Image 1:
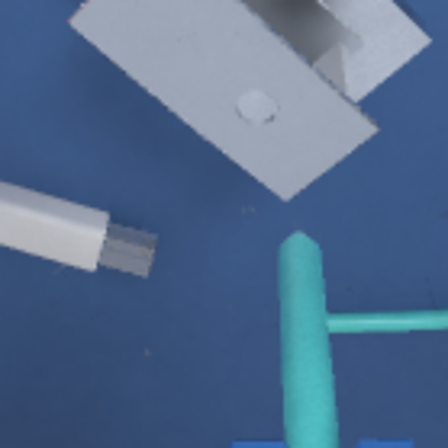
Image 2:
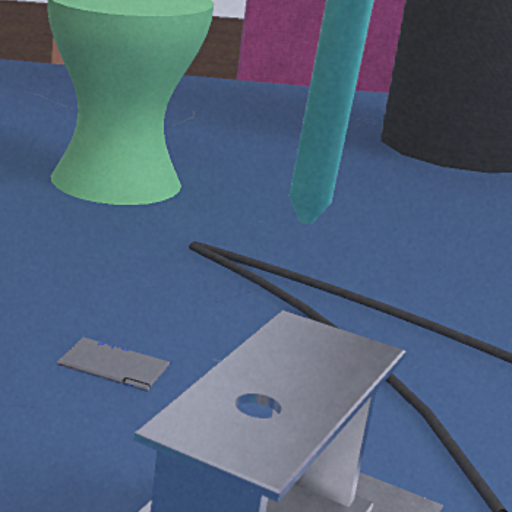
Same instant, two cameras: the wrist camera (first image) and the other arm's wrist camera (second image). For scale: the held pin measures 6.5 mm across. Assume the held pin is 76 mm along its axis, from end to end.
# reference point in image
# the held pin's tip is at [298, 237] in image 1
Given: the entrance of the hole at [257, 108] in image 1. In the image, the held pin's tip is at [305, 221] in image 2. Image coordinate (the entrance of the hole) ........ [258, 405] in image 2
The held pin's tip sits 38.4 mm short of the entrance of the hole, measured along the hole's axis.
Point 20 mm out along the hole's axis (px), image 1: [254, 168]
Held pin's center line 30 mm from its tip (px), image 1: [307, 381]
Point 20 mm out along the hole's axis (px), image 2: [273, 305]
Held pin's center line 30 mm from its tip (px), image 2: [343, 31]
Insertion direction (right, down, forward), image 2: [-0.04, 0.91, 0.42]
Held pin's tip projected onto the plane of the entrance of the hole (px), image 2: [272, 428]
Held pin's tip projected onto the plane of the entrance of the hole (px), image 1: [294, 108]

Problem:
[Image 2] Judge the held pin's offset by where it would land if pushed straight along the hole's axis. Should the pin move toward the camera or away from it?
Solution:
away

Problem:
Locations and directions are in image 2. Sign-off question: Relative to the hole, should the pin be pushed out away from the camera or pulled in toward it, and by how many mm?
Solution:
Out away from the camera, 6.6 mm

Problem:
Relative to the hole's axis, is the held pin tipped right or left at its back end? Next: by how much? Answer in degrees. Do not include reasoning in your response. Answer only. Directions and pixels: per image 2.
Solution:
Right, 2°

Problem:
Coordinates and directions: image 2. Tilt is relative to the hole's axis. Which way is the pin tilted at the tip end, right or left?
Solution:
Left

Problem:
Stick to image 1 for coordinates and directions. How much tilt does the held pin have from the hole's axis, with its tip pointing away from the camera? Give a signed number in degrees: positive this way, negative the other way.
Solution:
1
